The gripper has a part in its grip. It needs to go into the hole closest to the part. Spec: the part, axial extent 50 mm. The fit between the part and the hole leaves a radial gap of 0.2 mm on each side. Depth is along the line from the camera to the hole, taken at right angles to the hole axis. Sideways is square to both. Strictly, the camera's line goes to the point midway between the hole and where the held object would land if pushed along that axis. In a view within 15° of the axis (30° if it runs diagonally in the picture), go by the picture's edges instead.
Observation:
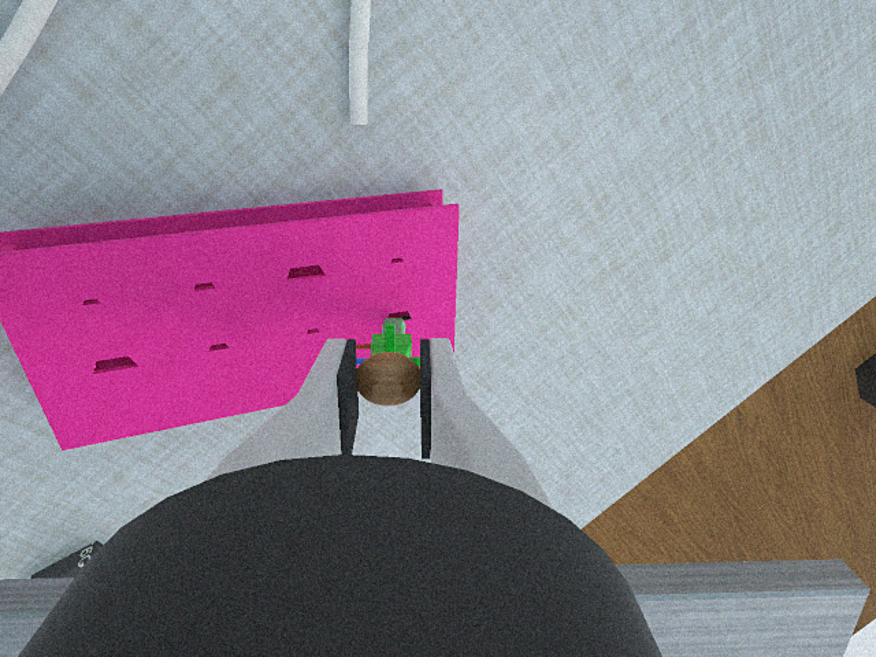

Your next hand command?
Tilt the part's tail end 12° right and 17° farther from the camera, pivoting on its leading end. Move the part 2 mm right. Then slide it straight in.

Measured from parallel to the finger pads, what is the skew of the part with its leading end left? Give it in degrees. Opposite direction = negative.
0

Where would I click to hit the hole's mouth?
(398, 316)

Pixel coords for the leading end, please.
(393, 321)

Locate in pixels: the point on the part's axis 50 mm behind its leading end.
(387, 390)

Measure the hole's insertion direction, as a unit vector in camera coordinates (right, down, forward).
[-0.34, -0.50, 0.80]

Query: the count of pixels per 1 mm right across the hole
2.9

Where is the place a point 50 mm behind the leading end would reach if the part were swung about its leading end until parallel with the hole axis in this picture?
(444, 411)

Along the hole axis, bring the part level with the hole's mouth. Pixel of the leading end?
(392, 319)
